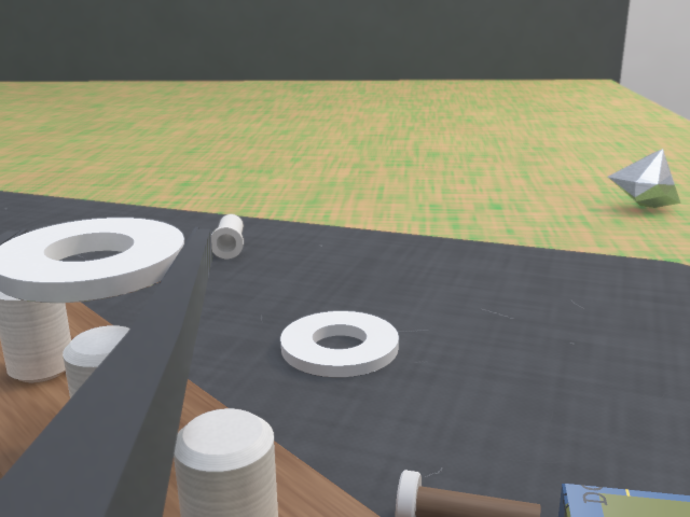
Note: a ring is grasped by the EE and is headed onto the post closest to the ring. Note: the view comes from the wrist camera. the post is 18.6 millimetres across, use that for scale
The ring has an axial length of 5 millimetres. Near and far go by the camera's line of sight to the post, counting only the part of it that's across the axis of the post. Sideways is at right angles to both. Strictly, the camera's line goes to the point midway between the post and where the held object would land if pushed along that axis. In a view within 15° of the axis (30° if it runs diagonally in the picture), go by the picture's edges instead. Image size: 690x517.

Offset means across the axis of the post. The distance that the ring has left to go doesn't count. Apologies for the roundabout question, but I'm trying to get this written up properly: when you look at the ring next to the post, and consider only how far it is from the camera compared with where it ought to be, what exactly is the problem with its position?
It's too far from the camera

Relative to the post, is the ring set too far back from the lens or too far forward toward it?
Too far back from the lens, 1.0 mm.

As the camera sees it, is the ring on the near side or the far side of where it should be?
the far side
